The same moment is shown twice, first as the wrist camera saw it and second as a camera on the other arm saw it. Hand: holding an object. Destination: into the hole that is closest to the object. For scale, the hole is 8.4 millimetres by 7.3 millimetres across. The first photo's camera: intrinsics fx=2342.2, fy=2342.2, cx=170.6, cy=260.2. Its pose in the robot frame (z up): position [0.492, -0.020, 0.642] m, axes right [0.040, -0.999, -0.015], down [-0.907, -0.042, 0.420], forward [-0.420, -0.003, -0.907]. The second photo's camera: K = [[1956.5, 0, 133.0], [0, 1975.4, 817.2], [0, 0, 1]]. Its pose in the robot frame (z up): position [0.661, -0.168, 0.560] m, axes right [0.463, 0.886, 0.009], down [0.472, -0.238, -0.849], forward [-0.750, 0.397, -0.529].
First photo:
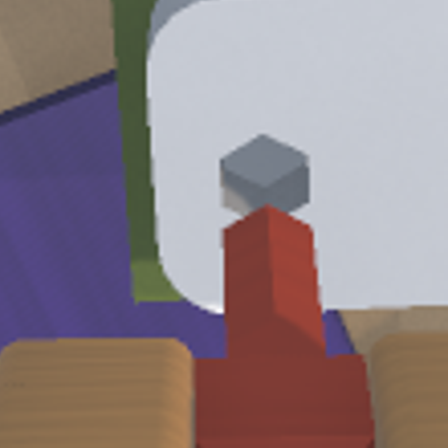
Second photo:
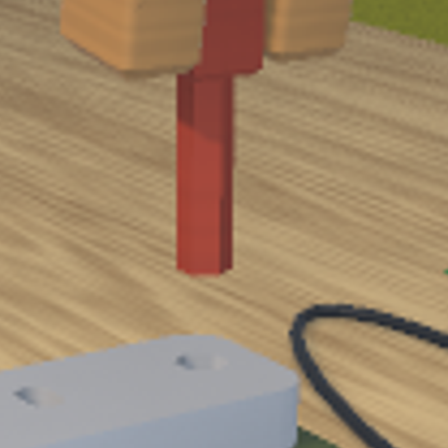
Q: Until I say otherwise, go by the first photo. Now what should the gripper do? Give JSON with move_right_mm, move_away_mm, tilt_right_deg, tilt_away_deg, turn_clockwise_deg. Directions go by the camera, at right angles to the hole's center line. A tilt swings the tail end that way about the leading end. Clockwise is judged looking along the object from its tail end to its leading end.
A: {"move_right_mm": 0.1, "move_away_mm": -0.1, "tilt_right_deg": 0, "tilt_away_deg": -1, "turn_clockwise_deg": -2}
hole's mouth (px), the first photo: (264, 180)
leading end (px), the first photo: (267, 250)
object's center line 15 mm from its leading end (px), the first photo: (273, 341)
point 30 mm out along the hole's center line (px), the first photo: (273, 346)
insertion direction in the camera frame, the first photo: [0.01, -0.42, 0.91]
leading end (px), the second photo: (204, 269)
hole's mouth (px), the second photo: (201, 361)
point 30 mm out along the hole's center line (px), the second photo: (207, 150)
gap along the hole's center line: 13.5 mm
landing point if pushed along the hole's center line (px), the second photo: (201, 361)
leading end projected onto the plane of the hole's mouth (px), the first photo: (263, 182)
